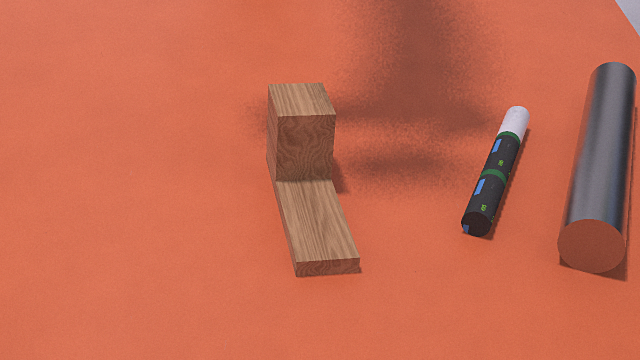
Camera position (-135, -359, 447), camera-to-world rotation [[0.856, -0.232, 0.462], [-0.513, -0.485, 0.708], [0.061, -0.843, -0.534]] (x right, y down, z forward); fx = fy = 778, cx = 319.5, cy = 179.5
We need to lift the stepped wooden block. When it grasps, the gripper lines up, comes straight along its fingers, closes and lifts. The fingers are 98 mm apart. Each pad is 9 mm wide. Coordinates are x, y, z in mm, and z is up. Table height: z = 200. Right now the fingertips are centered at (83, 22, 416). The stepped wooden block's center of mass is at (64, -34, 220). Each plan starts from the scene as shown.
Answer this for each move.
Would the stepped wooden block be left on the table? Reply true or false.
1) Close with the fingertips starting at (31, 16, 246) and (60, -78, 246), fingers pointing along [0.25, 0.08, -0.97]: true
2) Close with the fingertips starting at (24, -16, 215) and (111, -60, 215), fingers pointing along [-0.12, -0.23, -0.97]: false
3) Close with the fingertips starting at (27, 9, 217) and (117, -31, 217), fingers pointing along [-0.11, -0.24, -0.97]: false
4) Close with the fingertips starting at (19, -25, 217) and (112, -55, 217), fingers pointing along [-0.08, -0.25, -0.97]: false
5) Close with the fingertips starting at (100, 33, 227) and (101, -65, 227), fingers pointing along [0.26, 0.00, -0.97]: true
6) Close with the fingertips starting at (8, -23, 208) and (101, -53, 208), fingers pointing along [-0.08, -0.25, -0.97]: false
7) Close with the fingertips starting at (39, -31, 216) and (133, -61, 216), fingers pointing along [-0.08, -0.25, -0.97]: false
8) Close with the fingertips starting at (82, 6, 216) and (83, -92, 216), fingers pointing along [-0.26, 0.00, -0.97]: true
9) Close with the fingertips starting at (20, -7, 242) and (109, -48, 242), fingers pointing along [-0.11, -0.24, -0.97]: false
